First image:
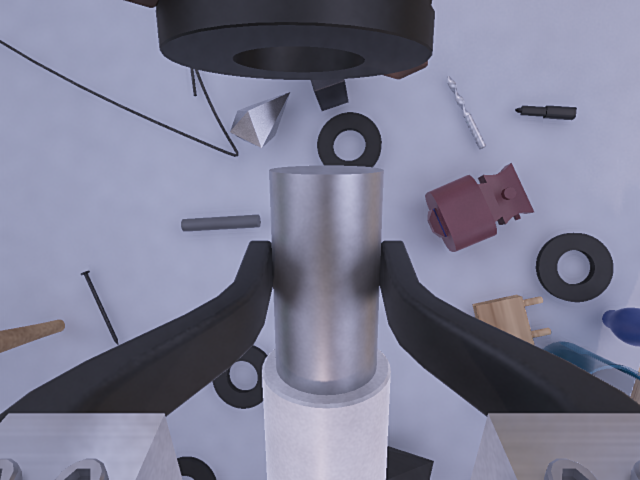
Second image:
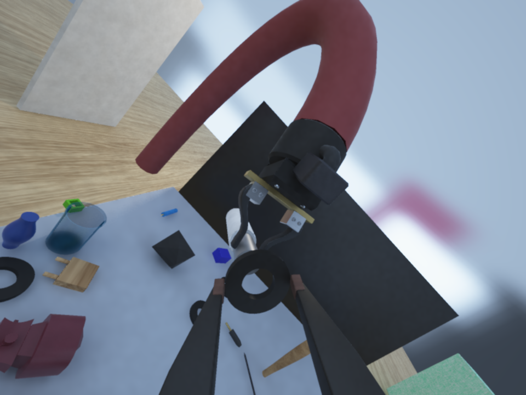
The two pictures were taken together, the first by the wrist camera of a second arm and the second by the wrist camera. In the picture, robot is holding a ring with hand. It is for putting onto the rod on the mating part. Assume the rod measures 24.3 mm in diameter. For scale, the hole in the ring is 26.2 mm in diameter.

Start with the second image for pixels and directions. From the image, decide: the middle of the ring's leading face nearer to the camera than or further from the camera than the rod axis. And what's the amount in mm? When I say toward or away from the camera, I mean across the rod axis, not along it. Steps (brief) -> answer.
The second image: leading end at (257, 279), rod at (248, 262)
The first image: leading end at (299, 61), rod at (326, 169)
Let g be the gap along the axis, d the offset away from the second image's camera, and s the offset to the right in the second image
s ≈ 3.0 mm
In the second image it looks 14.4 mm out along the axis: 0.49 g + 0.87 d - 0.01 s = 14.4
In the first image it looks 21.4 mm out along the axis: 1.0 g + 0.05 d - 0.06 s = 21.4
Solving: g = 21.4 mm, d = 4.6 mm
Answer: 4.6 mm further
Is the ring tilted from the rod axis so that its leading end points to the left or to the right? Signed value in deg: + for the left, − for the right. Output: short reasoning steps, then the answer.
Leading end at (257, 279)
10 mm back along its center line: (259, 286)
If it were straight, that would be at (259, 286)
The difference has a component of 0.0 px to the right
At about 1.33 px/mm, that's 0.0 / 1.33 = 0.0 mm
Its tail end leans asin(0.0 / 10) = 0° that way
Answer: 0
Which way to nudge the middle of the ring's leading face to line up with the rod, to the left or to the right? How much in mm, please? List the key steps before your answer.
Leading end at (257, 279), rod at (248, 262)
Gap along the axis ≈ 21.4 mm
Pushed straight on, it lands at (252, 265)
Its miss has a component of 3.3 px to the right
Scale that way ≈ 1.11 px/mm
Offset = 3.3 / 1.11 = 3.0 mm
Answer: 3.0 mm left
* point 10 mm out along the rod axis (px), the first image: (326, 120)
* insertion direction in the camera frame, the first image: [0.00, 0.97, 0.25]
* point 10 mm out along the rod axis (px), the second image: (250, 268)
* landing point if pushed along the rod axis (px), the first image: (301, 169)
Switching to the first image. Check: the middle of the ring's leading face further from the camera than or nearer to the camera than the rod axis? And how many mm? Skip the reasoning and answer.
0.6 mm further
